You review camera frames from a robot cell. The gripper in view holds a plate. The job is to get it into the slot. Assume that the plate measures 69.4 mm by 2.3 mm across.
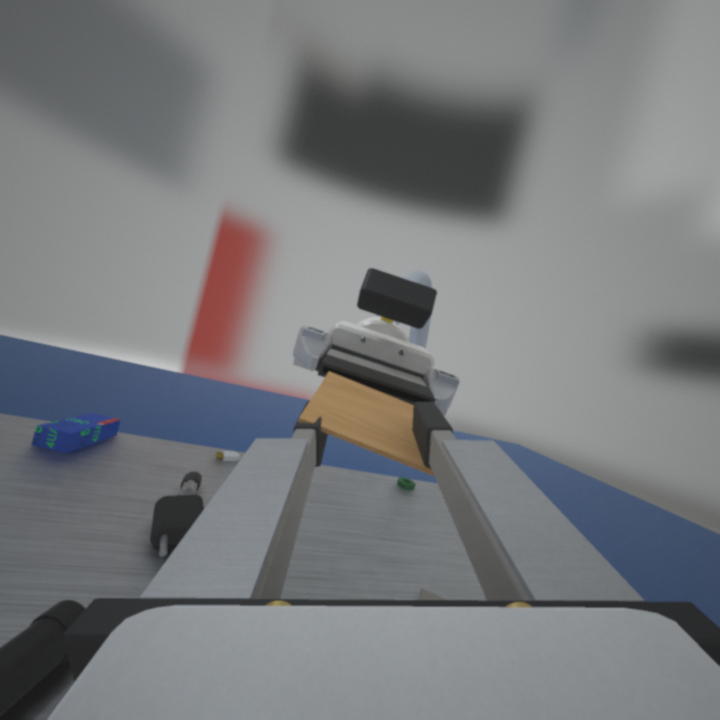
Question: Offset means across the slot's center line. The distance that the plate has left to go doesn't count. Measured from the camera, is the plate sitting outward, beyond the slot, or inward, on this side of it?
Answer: Outward

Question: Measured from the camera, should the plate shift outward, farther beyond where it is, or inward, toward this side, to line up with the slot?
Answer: Inward

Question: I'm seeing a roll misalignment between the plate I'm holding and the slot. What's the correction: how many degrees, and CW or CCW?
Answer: 4° CCW

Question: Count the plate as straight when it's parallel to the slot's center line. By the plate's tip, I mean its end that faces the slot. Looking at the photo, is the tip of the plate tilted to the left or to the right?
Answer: To the right.

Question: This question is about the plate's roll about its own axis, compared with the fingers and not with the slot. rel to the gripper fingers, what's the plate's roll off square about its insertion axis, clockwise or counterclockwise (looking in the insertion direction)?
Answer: clockwise

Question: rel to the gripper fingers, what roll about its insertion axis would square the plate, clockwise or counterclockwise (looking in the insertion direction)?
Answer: counterclockwise

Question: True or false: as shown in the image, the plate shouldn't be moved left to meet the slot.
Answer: False

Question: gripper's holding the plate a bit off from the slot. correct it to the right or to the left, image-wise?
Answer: to the left

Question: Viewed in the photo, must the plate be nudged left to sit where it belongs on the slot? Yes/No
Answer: Yes

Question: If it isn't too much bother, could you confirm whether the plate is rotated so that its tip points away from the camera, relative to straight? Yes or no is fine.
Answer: No

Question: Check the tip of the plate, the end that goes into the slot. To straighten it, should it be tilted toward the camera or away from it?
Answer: Away from it

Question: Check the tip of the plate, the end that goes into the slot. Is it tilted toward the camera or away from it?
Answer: Toward the camera
